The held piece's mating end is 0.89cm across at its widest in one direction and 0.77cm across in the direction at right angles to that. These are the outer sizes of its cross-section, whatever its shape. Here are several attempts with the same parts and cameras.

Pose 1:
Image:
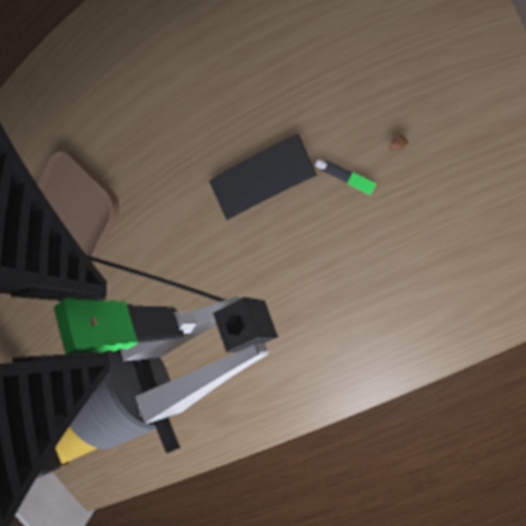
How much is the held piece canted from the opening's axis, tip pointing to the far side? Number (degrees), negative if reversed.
3
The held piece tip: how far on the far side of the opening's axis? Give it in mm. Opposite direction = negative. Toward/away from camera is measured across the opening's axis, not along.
8
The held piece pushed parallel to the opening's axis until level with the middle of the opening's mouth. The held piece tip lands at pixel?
[219, 323]
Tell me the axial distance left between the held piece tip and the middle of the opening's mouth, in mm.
27

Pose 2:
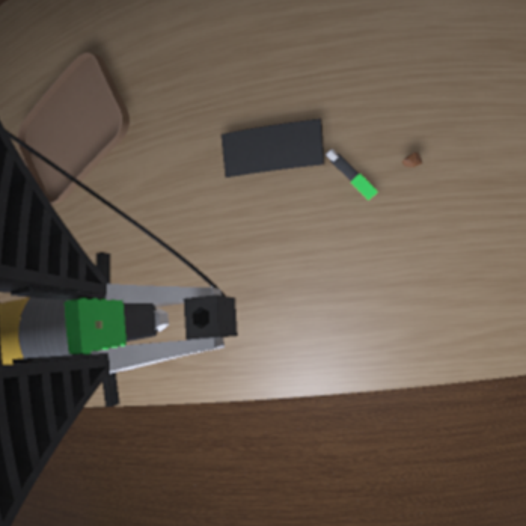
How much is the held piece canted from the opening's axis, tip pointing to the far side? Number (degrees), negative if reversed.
11
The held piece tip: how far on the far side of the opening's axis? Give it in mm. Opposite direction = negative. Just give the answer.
5
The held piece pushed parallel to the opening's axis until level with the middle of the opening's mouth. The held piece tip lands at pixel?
[191, 319]
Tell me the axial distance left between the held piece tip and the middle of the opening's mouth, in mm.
28

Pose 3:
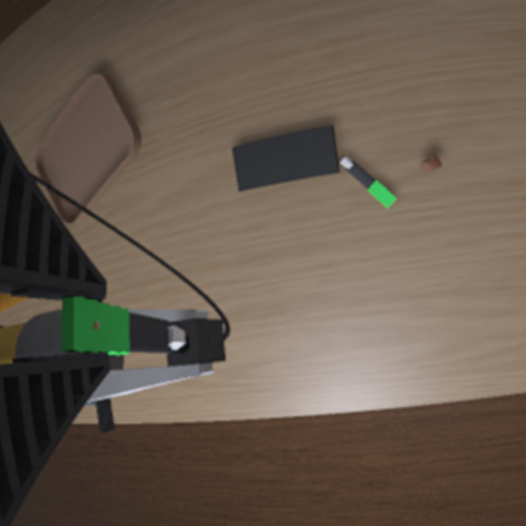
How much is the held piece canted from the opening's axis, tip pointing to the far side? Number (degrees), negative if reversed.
9
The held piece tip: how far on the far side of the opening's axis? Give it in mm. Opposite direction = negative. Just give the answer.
-7
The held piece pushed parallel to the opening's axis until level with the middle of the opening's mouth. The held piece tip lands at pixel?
[193, 337]
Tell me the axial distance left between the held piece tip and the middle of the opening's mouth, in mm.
13

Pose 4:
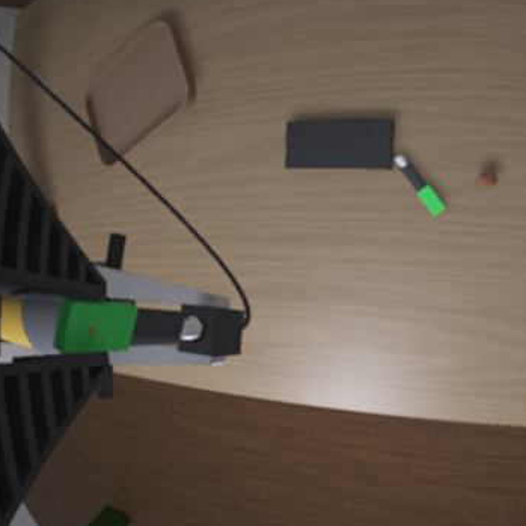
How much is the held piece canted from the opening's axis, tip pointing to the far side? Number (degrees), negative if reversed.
2
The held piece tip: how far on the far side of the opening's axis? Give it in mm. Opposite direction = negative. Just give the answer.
-2
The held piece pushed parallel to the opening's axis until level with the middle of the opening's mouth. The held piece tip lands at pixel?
[199, 328]
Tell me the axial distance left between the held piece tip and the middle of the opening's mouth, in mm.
4

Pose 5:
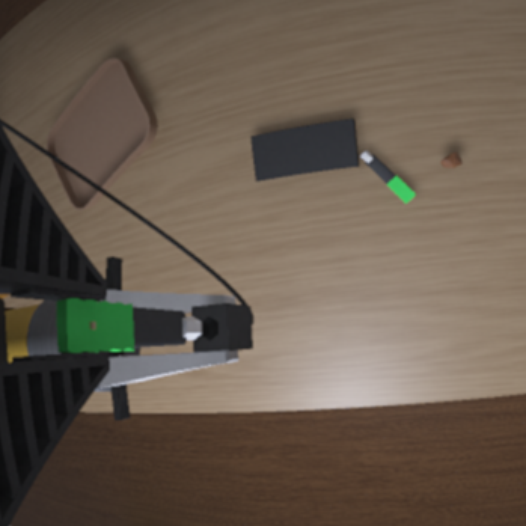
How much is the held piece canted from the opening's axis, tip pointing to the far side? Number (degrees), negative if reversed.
0
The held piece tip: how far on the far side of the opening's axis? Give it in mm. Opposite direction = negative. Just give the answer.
0
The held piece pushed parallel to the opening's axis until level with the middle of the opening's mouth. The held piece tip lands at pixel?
[208, 328]
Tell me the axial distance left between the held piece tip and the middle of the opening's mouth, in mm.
12

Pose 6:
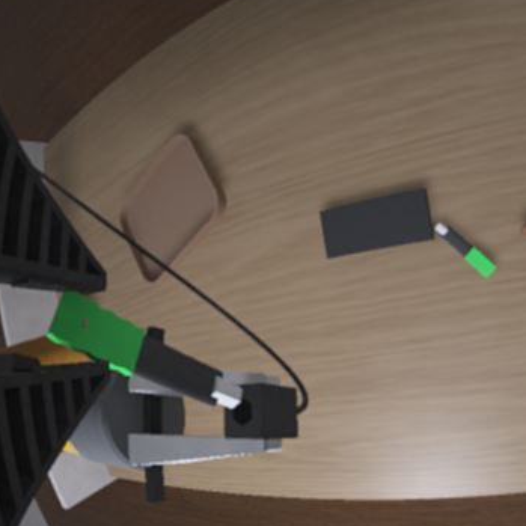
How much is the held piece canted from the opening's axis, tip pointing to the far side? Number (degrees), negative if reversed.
-15
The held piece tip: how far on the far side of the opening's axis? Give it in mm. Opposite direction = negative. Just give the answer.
0
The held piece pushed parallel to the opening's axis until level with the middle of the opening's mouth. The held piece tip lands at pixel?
[241, 396]
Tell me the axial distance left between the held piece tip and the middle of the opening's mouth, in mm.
4

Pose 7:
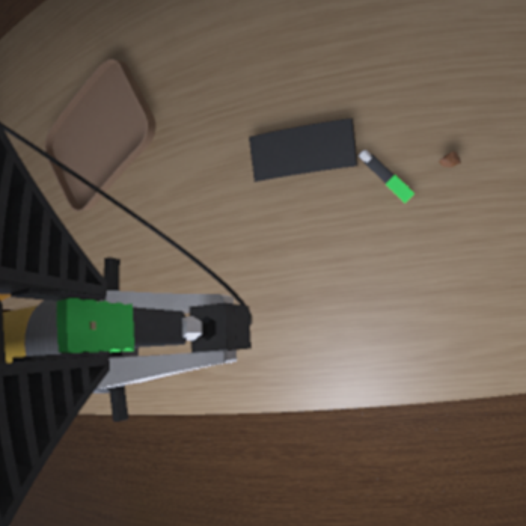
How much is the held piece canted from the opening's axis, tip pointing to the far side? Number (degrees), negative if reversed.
0
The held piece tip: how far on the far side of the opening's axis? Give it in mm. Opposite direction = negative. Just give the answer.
0
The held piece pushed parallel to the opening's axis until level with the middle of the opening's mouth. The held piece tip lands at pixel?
[207, 328]
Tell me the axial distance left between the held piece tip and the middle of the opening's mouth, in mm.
11

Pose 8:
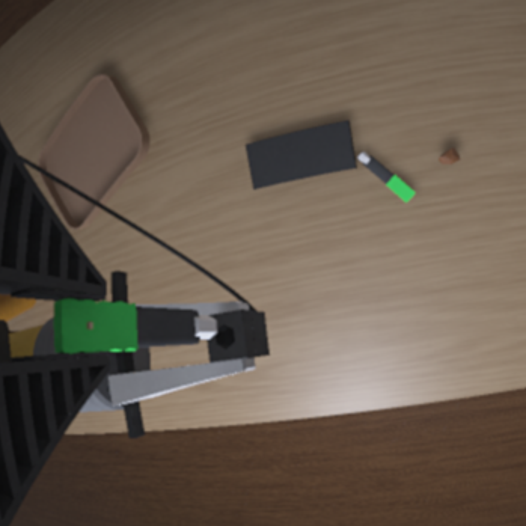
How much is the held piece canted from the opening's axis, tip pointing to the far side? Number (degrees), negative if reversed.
-8
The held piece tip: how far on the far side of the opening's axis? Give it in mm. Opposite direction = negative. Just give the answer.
1
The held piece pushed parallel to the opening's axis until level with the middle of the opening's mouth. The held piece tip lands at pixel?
[221, 327]
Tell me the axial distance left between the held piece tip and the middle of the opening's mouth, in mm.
10
